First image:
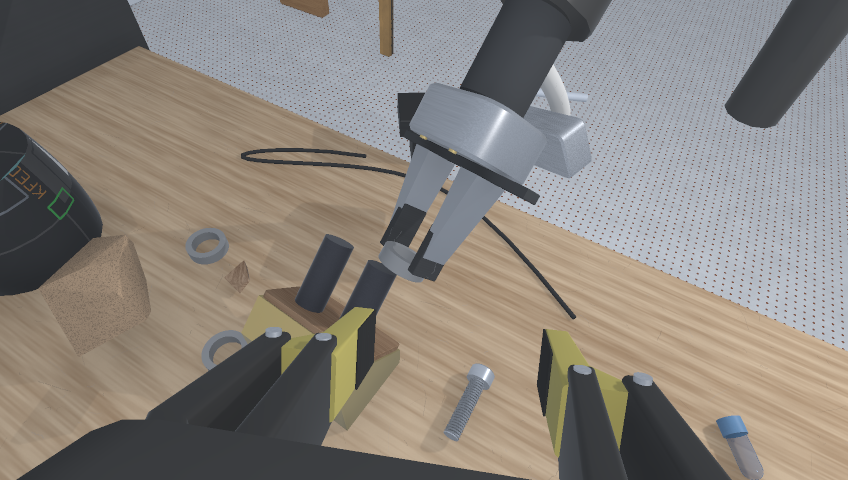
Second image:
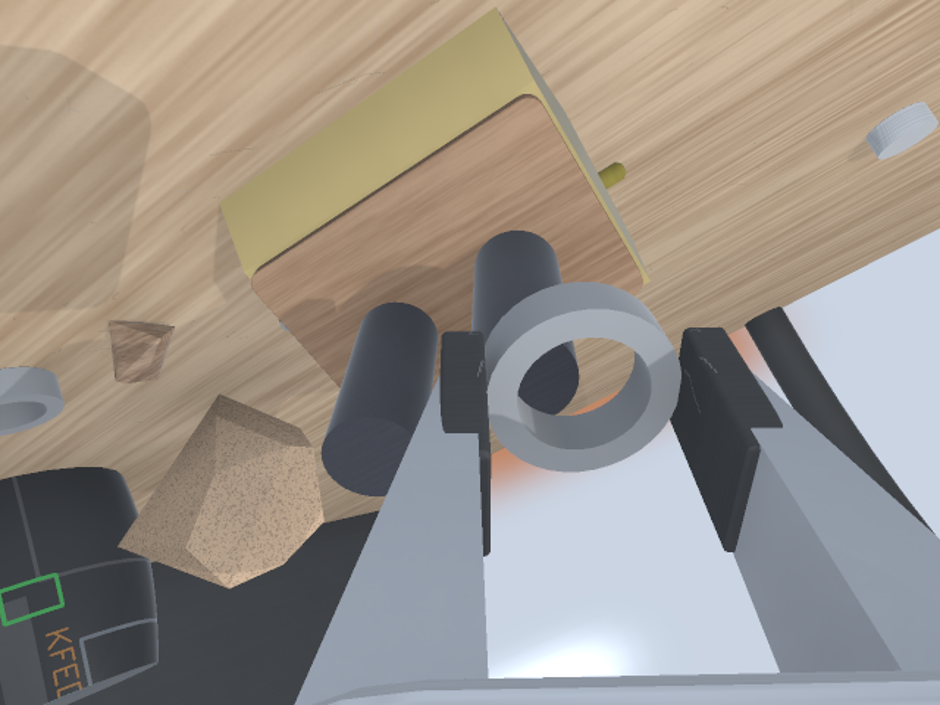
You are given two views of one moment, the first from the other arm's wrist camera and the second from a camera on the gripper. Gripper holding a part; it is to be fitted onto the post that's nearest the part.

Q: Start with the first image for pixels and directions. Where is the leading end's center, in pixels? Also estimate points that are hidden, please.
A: (400, 267)
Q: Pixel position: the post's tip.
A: (382, 267)
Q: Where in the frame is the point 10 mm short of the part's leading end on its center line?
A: (408, 255)
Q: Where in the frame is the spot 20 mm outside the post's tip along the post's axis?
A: (395, 240)
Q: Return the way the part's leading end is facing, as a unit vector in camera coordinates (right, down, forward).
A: [-0.50, 0.84, 0.22]
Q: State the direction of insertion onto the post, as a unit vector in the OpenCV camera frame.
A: [-0.45, 0.88, 0.13]
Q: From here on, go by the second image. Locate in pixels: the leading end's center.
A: (572, 364)
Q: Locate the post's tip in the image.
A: (523, 379)
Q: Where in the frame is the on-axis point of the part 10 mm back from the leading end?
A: (584, 395)
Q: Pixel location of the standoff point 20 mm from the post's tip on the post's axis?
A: (528, 443)
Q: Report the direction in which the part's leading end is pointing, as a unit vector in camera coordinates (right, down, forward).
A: [-0.09, -0.52, 0.85]
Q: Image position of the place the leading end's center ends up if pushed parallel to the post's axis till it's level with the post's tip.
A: (569, 348)
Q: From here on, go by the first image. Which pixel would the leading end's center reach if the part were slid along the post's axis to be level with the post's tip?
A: (396, 275)
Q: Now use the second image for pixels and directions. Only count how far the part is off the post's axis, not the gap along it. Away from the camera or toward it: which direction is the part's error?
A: Toward the camera.
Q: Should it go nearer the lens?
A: No
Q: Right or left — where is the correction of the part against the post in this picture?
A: Left
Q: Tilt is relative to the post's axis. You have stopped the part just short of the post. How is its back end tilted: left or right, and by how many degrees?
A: Right, 6°
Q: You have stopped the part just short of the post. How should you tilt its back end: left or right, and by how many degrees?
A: Left, 6°
